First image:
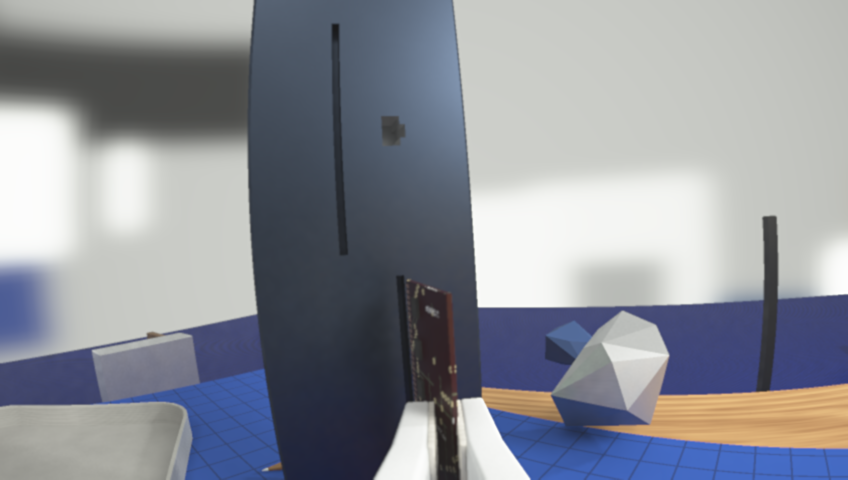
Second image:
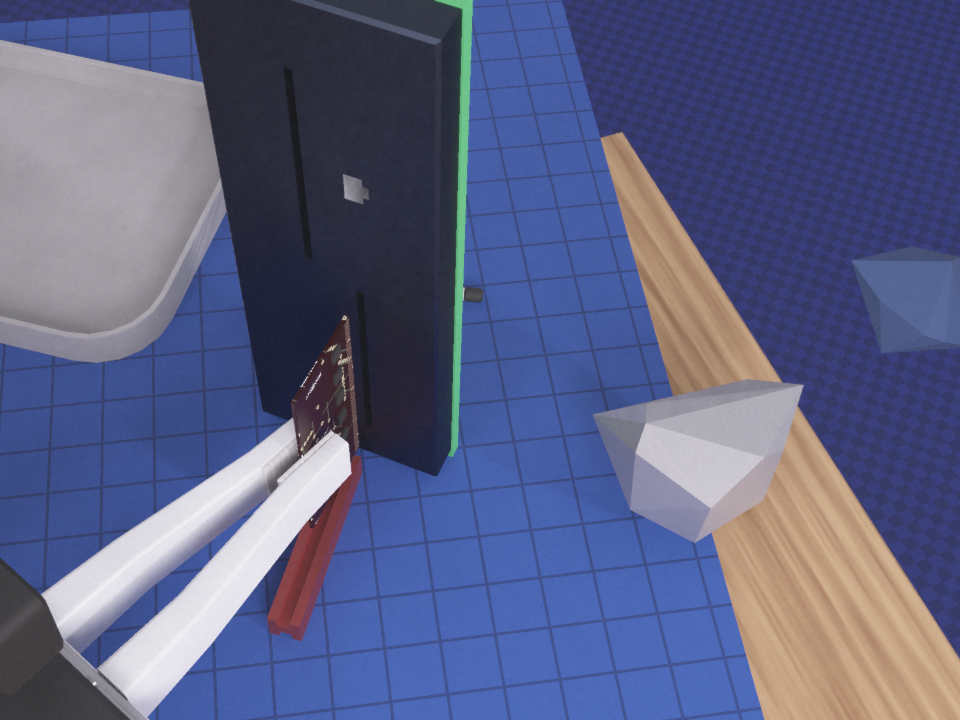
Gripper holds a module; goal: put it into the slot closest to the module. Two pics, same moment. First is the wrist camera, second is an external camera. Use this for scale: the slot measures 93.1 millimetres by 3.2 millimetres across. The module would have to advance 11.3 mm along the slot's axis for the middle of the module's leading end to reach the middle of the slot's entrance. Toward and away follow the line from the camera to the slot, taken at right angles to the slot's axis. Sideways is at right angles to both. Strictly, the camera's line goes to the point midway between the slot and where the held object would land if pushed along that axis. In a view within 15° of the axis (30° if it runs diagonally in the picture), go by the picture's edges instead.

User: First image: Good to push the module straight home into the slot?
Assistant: Yes. It's lined up and straight, so guide it straight in.
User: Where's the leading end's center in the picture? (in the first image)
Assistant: (416, 400)
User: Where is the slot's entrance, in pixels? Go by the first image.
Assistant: (408, 391)
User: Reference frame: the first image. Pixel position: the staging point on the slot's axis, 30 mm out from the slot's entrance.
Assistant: (431, 420)
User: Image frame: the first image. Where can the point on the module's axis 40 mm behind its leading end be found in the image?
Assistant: (453, 447)
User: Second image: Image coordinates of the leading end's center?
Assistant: (352, 384)
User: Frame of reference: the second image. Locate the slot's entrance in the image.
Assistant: (364, 363)
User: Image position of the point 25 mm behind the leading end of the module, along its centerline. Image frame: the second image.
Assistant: (324, 433)
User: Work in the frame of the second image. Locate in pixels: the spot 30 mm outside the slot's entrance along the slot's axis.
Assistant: (331, 420)
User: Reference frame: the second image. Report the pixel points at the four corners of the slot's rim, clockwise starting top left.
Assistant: (356, 291), (363, 294), (372, 426), (365, 424)
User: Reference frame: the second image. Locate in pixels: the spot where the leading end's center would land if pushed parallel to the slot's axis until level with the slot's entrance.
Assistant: (365, 363)
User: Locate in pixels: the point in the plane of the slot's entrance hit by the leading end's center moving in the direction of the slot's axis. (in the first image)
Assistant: (409, 390)
